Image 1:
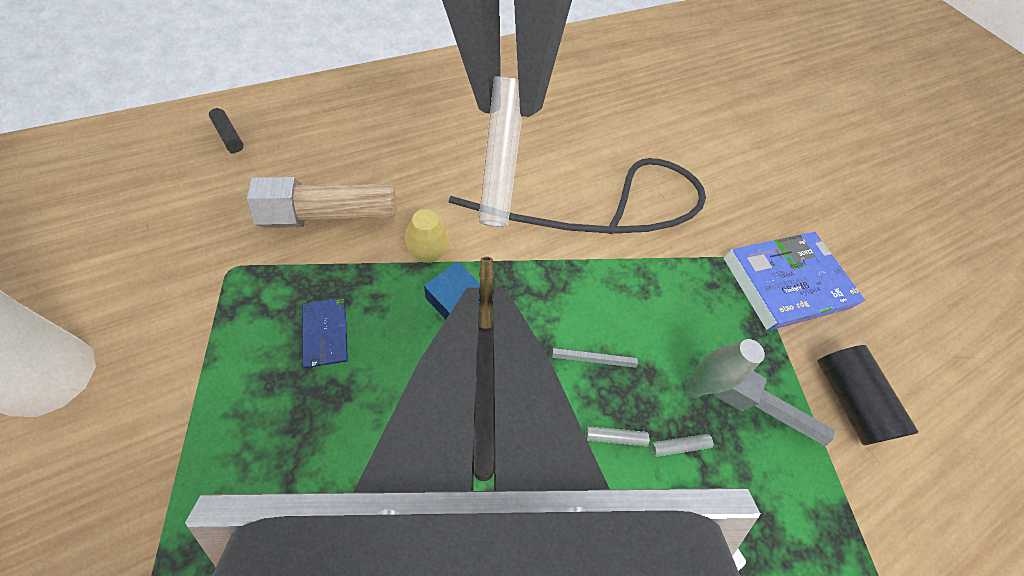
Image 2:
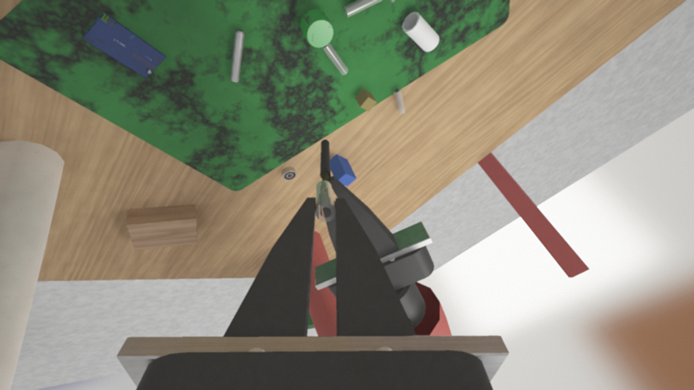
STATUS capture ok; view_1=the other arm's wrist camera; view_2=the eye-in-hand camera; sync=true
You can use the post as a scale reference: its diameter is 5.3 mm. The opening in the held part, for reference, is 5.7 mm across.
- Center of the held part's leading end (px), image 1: (493, 223)
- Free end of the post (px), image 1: (486, 259)
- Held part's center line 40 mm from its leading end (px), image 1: (508, 96)
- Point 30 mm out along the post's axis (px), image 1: (487, 169)
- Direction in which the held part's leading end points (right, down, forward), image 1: [-0.13, 0.93, 0.34]
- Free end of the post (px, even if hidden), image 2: (325, 190)
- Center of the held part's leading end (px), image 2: (323, 187)
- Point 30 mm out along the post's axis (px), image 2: (325, 212)
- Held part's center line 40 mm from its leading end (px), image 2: (325, 209)
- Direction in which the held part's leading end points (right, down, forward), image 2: [-0.10, -0.29, 0.95]
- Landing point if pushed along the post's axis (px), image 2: (323, 181)
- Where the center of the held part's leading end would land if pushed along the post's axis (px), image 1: (492, 251)
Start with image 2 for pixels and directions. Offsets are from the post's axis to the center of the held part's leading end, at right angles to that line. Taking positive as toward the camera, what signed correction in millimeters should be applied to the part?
-7 mm
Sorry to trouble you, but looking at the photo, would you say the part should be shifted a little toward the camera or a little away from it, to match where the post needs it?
away
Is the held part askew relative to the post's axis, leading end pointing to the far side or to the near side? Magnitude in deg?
Far side, 9°
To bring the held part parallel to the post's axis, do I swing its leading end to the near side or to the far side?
Near side
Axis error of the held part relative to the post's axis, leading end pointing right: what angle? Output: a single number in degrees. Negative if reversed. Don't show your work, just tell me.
-1
